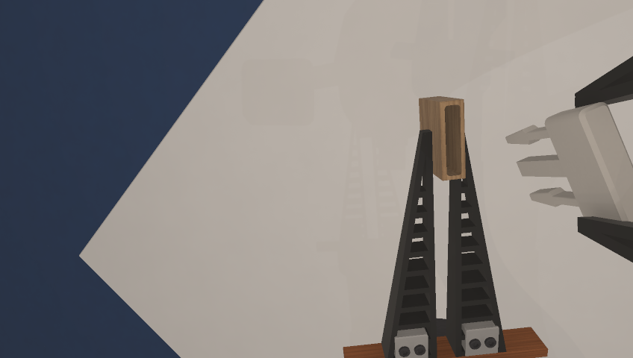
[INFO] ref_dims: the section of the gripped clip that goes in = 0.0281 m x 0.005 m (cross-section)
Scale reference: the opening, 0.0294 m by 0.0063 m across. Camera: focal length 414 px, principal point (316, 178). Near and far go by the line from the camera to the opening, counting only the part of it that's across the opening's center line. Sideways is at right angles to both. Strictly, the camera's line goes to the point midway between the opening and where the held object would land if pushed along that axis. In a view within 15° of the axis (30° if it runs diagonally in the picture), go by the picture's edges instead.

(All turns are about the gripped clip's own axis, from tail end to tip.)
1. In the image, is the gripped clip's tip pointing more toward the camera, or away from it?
away
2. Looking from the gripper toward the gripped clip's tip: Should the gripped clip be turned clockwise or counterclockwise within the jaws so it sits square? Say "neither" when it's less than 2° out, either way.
clockwise
